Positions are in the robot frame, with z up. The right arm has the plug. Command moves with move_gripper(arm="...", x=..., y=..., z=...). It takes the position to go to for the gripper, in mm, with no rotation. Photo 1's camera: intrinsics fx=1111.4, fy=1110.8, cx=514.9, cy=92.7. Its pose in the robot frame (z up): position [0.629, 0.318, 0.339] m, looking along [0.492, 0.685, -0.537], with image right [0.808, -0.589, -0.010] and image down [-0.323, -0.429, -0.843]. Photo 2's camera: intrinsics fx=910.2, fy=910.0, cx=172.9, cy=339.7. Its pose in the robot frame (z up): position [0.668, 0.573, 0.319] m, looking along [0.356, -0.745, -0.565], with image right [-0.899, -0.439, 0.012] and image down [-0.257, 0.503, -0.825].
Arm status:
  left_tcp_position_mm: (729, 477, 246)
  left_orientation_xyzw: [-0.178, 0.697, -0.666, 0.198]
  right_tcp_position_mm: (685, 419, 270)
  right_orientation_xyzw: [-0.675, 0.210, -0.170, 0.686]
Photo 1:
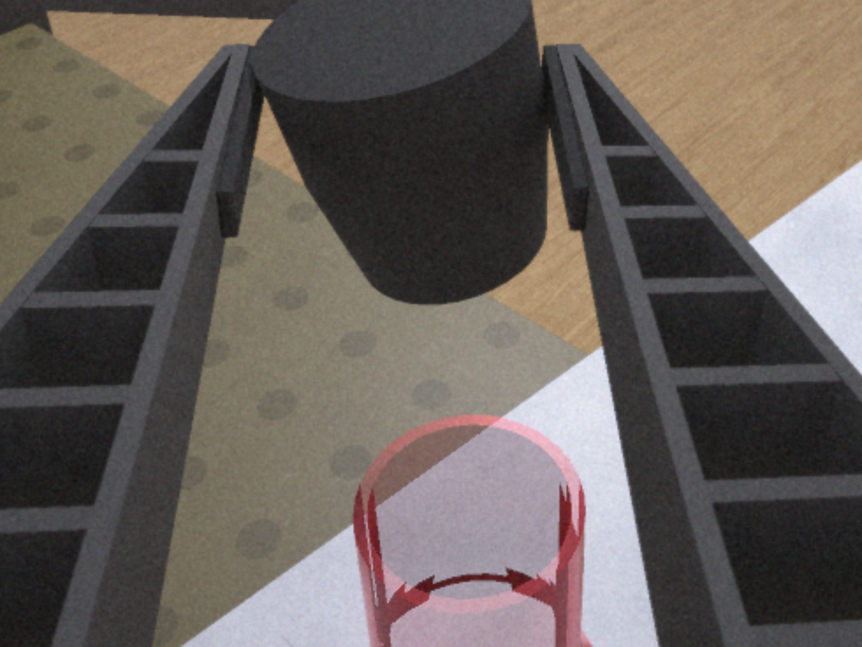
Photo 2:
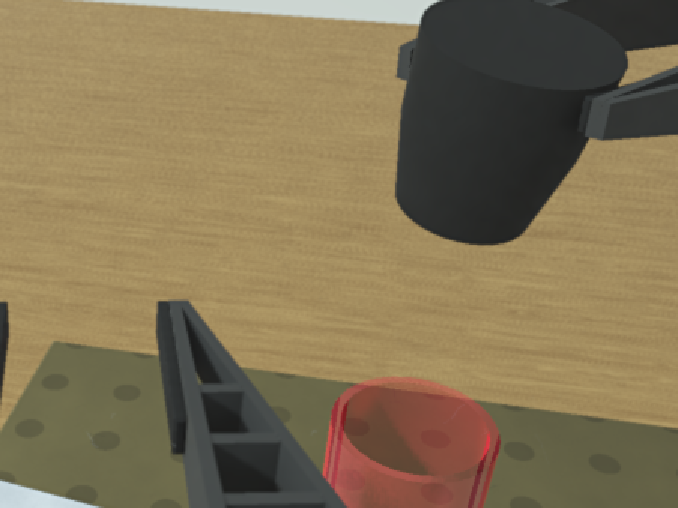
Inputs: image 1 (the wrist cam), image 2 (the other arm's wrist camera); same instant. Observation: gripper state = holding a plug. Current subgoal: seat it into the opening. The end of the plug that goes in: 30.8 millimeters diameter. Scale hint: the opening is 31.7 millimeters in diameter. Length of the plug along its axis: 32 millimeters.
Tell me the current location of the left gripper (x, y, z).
(729, 477, 246)
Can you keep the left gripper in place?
move_gripper(arm="left", x=729, y=477, z=246)
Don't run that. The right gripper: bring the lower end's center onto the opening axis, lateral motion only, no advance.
move_gripper(arm="right", x=685, y=419, z=270)
